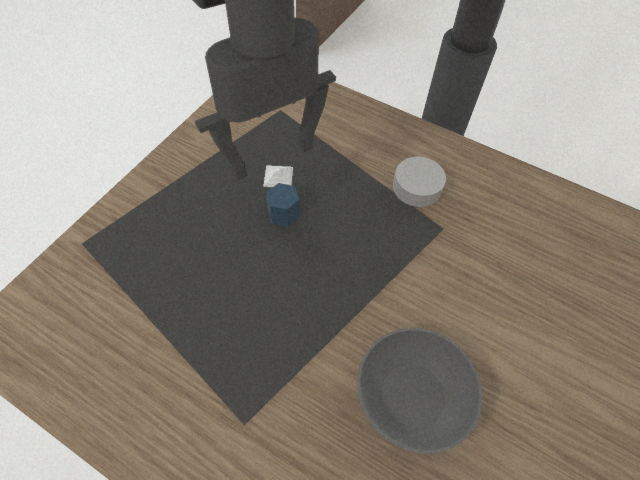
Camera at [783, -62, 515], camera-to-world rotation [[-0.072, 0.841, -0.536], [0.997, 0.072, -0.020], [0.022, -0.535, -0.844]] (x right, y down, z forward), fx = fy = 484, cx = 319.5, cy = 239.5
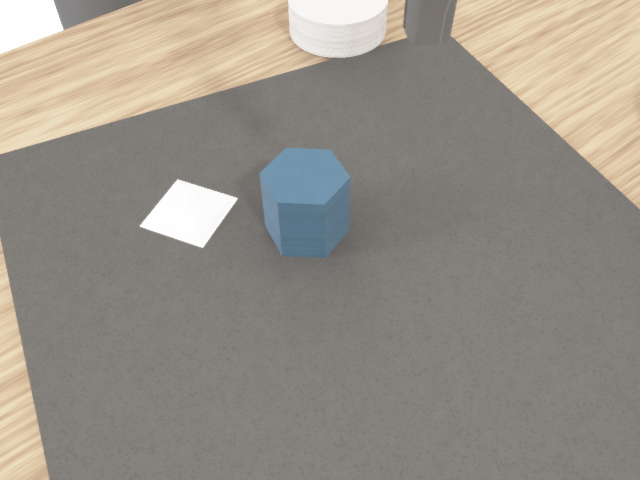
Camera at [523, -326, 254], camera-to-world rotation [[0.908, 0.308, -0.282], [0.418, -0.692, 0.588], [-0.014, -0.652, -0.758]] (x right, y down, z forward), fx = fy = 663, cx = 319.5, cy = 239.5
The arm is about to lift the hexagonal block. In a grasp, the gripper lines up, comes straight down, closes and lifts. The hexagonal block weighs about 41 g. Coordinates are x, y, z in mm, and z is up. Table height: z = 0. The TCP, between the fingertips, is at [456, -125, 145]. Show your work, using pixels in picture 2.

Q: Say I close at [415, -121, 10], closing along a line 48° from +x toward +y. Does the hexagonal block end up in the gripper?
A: Open fingertips: [241, 228] and [358, 190]
Their height above the table: 10 mm
Way in: clear.
The fingers overlap it by 28 mm from their tips.
Width at the pads: 37 mm
Once gripped, the pads press on it head-on.
Weight: about 41 g
Center of mass: [305, 203], 6 mm horizontally from the middle of where it's gripped
The pads can hold that.
Answer: Yes
